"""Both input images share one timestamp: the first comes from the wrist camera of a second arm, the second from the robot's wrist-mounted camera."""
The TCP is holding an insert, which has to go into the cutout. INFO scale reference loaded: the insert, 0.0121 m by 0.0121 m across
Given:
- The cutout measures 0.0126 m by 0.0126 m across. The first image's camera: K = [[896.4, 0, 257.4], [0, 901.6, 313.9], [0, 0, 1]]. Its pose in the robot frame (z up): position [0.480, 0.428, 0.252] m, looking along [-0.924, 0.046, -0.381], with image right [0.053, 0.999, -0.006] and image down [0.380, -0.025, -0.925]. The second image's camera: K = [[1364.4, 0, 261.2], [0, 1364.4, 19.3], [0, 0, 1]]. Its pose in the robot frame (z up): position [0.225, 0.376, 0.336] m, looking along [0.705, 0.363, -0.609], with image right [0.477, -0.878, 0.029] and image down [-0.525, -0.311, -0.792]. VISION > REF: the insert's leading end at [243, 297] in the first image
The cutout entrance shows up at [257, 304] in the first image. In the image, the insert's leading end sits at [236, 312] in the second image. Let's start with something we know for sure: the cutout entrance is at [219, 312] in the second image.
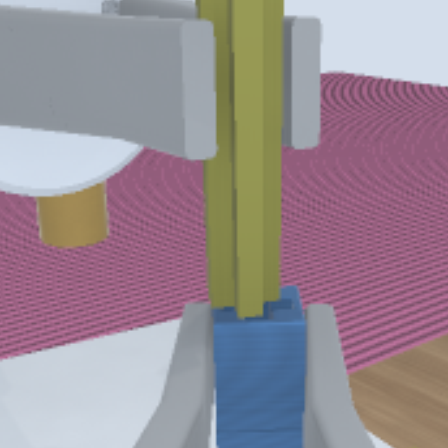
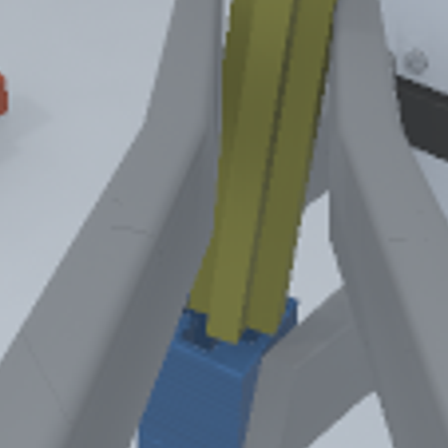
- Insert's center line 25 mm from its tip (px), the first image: [241, 167]
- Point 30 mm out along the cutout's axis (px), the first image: [256, 136]
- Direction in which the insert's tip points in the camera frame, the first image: [0.00, 0.83, 0.56]
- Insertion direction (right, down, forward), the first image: [0.01, 0.90, 0.43]
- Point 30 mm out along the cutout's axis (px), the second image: [229, 142]
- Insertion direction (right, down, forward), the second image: [-0.06, 0.82, 0.57]
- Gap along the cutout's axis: 1.3 mm
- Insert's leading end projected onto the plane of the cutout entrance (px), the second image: [235, 319]
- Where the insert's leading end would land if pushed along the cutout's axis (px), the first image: [243, 304]
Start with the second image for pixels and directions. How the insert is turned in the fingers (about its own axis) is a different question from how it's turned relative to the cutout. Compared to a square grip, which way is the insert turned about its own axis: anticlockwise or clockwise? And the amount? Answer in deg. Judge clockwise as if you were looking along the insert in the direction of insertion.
16 deg clockwise
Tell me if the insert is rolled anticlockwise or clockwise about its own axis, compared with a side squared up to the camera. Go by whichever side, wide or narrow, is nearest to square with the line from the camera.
Clockwise
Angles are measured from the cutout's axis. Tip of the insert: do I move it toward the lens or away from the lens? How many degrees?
Away from the lens, 8°
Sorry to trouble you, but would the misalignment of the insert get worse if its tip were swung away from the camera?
No
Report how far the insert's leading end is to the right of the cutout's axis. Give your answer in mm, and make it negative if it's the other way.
+2.2
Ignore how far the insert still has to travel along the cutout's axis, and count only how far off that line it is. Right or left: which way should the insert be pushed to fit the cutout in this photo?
It should be pushed to the left.
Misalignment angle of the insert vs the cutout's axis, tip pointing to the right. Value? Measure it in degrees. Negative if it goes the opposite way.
-4
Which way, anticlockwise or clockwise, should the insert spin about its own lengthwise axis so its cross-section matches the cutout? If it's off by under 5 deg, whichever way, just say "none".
Clockwise
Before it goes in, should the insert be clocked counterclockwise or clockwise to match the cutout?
clockwise
